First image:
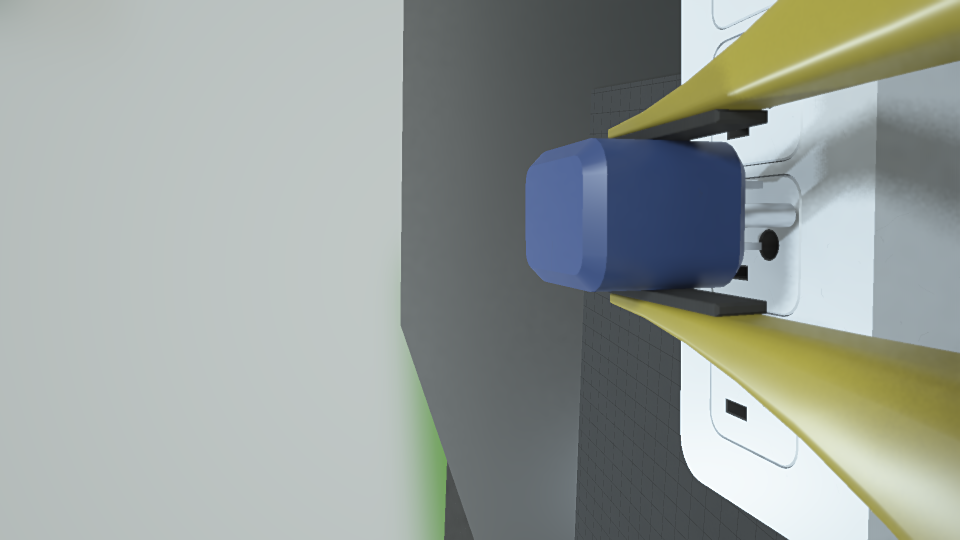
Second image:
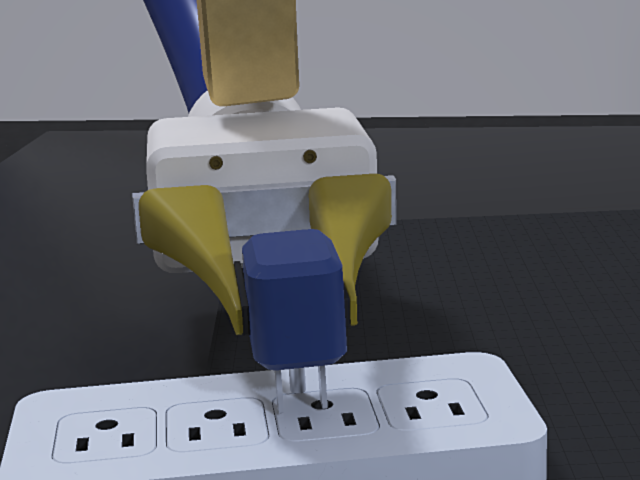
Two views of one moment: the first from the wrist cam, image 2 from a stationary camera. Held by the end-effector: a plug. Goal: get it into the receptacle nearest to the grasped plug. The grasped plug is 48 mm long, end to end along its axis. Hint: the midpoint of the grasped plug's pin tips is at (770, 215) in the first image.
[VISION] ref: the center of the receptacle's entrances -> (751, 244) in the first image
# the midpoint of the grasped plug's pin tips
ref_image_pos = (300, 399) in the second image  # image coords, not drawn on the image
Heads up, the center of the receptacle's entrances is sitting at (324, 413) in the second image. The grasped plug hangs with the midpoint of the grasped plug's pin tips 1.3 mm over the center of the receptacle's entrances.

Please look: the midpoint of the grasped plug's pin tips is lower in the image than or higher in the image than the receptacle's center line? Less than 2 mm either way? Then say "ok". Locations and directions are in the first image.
higher
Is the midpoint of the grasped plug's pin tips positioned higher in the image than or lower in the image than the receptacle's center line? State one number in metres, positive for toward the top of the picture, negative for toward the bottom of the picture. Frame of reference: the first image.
0.006
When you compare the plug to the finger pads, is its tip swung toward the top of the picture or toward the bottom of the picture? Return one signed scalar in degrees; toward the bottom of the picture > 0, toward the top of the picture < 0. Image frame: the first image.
1.1
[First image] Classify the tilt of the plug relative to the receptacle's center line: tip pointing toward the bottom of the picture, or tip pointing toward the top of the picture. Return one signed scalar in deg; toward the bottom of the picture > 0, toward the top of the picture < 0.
0.7
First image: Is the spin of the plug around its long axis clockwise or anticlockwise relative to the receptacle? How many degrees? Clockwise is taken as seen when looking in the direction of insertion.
0.0°
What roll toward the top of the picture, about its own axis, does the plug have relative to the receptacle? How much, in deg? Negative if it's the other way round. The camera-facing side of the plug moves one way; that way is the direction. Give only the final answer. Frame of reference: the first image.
0.0
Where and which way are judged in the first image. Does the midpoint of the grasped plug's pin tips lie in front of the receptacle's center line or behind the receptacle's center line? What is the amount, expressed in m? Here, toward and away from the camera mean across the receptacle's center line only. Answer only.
0.008 m in front
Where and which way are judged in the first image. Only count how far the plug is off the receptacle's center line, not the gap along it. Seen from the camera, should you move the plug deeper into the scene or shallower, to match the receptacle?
Deeper
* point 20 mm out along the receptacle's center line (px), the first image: (667, 246)
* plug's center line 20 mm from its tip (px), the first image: (682, 215)
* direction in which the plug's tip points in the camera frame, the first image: [0.97, -0.02, 0.25]
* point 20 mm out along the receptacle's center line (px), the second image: (321, 349)
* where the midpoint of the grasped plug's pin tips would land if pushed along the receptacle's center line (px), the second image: (300, 403)
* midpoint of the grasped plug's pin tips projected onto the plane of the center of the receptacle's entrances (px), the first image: (775, 215)
